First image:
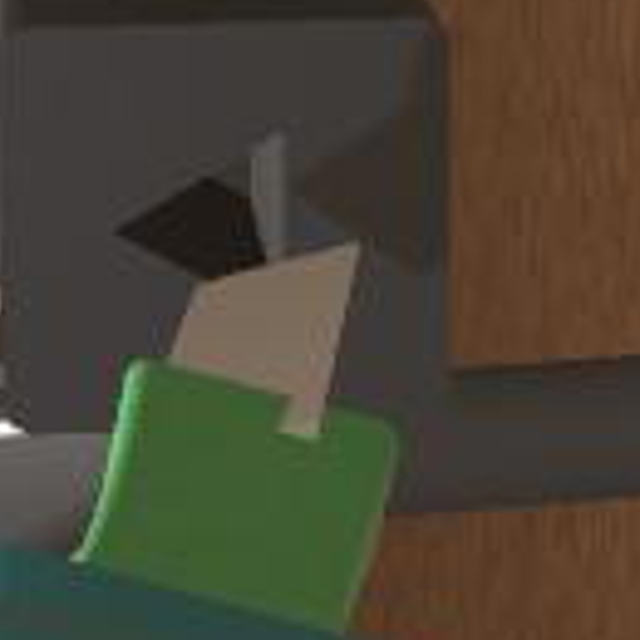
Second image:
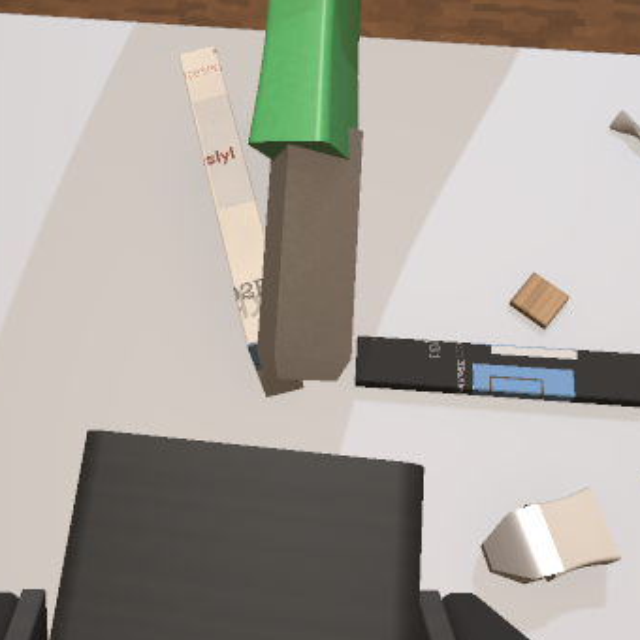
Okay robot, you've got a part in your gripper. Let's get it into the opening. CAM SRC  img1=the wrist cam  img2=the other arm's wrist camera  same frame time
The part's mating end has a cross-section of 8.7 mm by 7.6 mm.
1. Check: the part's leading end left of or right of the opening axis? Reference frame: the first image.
right
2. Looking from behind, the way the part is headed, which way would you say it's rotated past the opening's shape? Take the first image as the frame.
Clockwise.
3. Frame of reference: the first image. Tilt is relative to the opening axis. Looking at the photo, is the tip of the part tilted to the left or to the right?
To the right.
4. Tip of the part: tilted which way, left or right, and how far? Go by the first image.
12° to the right
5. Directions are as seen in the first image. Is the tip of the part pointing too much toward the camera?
No
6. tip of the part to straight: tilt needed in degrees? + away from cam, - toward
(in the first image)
-3°
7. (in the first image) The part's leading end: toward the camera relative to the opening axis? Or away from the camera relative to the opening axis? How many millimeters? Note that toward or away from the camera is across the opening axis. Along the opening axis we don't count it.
away, 2 mm
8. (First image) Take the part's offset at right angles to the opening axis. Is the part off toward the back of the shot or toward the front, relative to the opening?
Toward the back
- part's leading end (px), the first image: (297, 295)
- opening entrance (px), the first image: (226, 228)
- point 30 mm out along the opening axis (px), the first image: (286, 489)
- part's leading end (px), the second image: (292, 378)
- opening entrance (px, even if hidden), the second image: (269, 466)
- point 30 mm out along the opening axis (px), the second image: (303, 127)
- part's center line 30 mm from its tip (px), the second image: (314, 43)
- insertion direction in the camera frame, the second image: [-0.12, 0.92, -0.39]
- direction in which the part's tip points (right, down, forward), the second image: [-0.07, 0.98, -0.18]
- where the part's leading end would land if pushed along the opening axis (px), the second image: (283, 471)
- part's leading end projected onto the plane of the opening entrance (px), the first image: (281, 241)
